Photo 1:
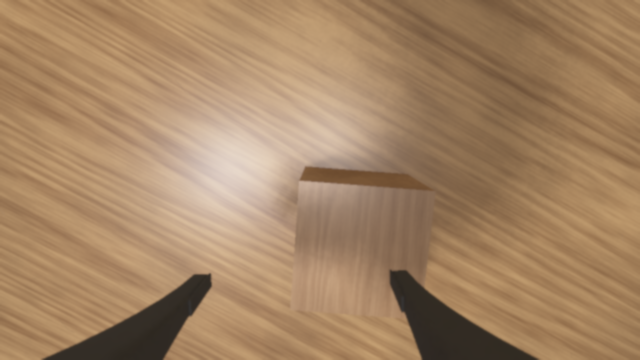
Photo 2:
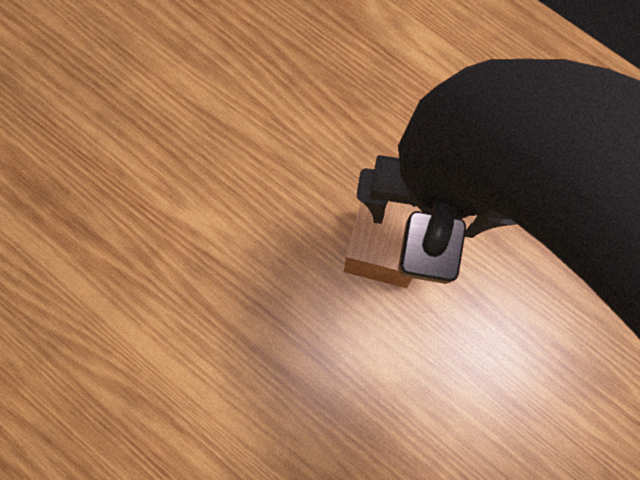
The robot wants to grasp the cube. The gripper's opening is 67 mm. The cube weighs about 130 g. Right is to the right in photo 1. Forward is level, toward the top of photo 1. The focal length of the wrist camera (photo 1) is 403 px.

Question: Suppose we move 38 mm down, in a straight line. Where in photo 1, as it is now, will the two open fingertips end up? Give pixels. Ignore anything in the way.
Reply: (233, 248) and (376, 245)

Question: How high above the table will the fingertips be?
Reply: 49 mm

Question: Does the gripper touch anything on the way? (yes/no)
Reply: yes
